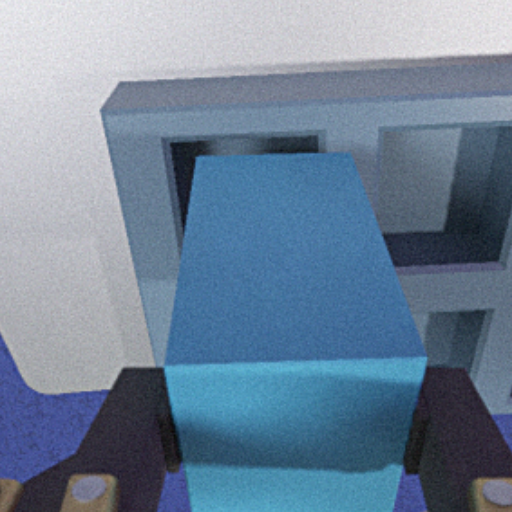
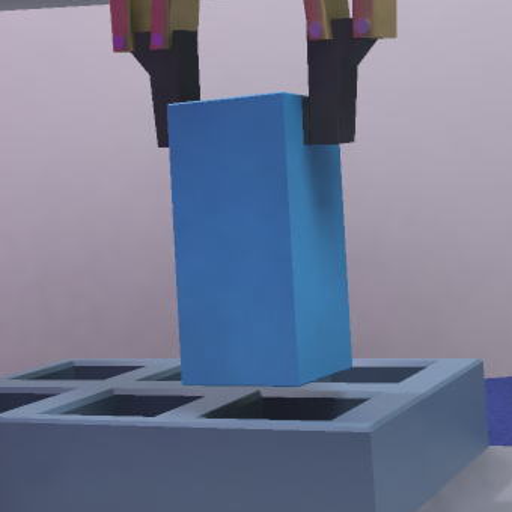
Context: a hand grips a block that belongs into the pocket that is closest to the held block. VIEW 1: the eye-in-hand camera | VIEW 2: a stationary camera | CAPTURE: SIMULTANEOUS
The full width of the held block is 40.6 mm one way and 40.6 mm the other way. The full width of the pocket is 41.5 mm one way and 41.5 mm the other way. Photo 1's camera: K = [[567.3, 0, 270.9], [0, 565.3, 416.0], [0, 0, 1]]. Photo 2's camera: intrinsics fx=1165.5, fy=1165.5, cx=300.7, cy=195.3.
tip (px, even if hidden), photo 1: [274, 226]
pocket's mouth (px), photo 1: [248, 214]
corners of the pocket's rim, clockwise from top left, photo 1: [168, 144], [319, 137], [316, 273], [189, 279]
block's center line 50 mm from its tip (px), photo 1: [283, 327]
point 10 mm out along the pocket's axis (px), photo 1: [249, 228]
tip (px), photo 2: [269, 376]
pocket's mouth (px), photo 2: [291, 404]
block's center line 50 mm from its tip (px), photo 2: [260, 220]
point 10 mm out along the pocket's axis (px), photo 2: [289, 372]
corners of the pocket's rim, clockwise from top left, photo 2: [202, 416], [262, 391], [376, 392], [326, 419]
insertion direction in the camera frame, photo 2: [0.07, 1.00, 0.01]
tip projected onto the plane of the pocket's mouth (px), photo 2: [271, 403]
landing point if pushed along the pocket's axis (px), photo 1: [273, 214]

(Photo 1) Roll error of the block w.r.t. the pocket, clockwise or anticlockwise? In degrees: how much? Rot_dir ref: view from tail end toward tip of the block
clockwise, 1°

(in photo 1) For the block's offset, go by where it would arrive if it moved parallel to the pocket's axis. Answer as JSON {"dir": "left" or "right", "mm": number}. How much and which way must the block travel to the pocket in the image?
{"dir": "left", "mm": 7.4}

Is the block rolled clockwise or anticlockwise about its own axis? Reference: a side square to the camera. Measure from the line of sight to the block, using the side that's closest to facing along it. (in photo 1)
clockwise

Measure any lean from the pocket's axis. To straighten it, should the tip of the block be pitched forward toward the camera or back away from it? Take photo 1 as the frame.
The tip should be pitched back away from the camera.

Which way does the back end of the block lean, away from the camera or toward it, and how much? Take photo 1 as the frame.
Away from the camera, 2 degrees.

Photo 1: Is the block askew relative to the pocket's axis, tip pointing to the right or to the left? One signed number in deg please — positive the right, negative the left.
0
